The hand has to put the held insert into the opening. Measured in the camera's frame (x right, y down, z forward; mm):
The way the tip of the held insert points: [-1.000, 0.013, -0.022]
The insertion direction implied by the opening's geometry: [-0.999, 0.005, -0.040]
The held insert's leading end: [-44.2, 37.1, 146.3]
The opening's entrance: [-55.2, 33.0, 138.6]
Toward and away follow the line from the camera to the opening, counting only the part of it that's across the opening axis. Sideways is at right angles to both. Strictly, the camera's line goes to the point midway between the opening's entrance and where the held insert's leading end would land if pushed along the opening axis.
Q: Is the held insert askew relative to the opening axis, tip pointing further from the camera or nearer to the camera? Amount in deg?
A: 1° further
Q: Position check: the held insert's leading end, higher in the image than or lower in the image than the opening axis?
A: lower
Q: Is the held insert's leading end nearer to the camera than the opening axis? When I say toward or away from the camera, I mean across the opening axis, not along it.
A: no
